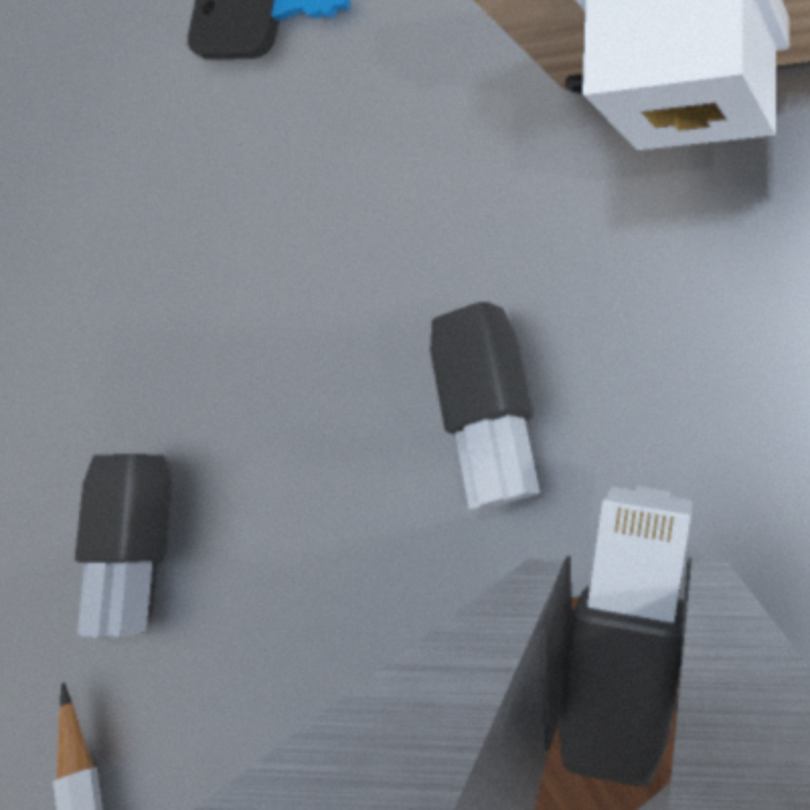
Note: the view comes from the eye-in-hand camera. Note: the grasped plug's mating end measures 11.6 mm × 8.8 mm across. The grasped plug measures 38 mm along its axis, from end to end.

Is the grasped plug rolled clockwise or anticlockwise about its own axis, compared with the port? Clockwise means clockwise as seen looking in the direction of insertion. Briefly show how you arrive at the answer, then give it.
Across its tip, its midline runs from [606, 493] to [691, 507]
Matched to the port, that would run from [609, 490] to [689, 511]
So it's rolled about 15° clockwise
Answer: clockwise

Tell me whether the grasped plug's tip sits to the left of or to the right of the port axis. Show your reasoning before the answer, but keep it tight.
Tip at [649, 500], port at [684, 115]
Gap along the axis ≈ 59.3 mm
Pushed straight in, it lands at [656, 86]
Its miss has a component of 28.6 px to the left
Scale that way ≈ 6.6 px/mm
Offset = 28.6 / 6.6 = 4.3 mm
Answer: left

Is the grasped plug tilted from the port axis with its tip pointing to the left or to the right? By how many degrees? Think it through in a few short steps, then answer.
Tip at [649, 500]
30 mm back along its center line: [617, 708]
If it were straight, that would be at [645, 739]
The difference has a component of 30.0 px to the left
At about 7.52 px/mm, that's 30.0 / 7.52 = 4.0 mm
Its back end leans asin(4.0 / 30) = 8° that way, so its tip points to the right
Answer: 8 degrees right

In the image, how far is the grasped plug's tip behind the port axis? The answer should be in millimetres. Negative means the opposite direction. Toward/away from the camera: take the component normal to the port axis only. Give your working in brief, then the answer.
Tip at [649, 500], port at [684, 115]
Gap along the axis ≈ 59.3 mm
Pushed straight in, it lands at [656, 86]
Its miss has a component of 28.9 px toward the viewer
Scale that way ≈ 2.74 px/mm
Offset = 28.9 / 2.74 = 10.5 mm
Answer: -10.5

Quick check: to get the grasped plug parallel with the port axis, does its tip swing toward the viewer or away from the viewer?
away

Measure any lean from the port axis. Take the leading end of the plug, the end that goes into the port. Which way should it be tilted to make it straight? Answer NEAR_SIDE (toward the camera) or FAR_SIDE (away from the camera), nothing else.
FAR_SIDE

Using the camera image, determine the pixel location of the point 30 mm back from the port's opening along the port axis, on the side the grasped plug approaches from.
[682, 302]
